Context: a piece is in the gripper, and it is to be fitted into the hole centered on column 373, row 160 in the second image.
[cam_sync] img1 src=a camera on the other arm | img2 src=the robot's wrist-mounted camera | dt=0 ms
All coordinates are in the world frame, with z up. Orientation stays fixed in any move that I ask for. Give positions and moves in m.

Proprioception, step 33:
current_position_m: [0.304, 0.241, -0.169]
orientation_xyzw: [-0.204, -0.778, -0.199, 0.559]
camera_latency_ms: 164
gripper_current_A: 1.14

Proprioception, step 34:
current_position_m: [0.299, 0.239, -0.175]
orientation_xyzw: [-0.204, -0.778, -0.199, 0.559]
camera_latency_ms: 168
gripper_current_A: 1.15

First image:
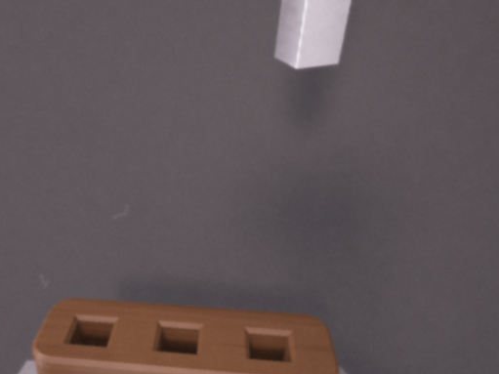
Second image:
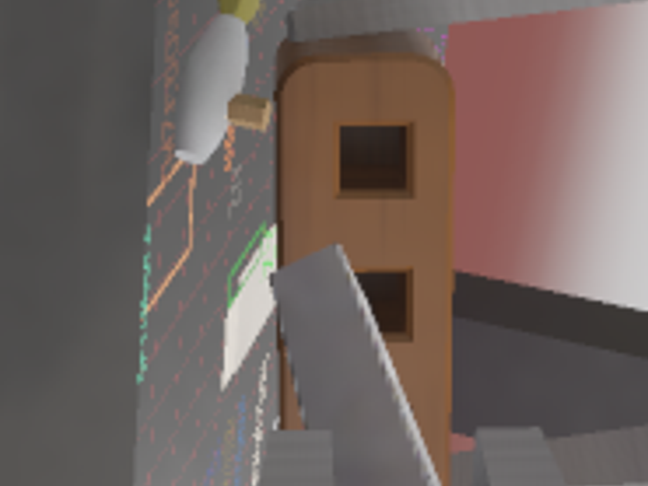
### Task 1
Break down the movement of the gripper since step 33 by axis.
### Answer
[-0.005, -0.002, -0.006]
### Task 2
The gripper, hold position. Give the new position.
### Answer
[0.299, 0.239, -0.175]
